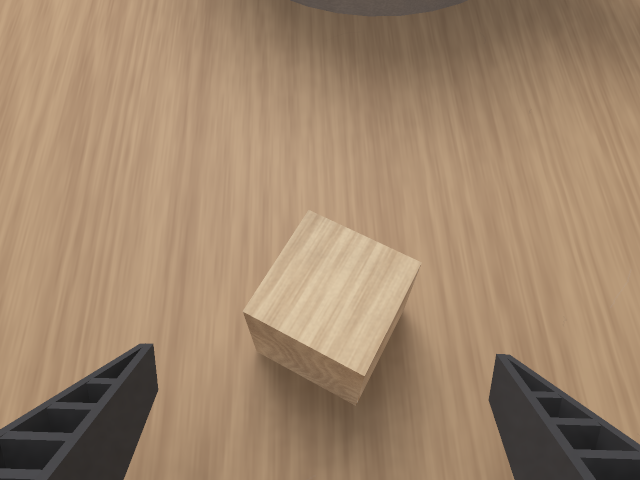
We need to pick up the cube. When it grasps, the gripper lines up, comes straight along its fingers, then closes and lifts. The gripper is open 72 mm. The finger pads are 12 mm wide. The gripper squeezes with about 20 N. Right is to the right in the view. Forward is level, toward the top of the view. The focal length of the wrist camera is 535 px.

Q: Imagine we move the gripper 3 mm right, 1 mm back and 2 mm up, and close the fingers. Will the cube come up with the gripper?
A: No

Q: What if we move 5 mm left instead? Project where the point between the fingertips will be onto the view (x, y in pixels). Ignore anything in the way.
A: (300, 372)

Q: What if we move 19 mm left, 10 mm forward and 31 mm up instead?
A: (216, 265)

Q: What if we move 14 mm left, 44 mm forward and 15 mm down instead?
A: (273, 229)
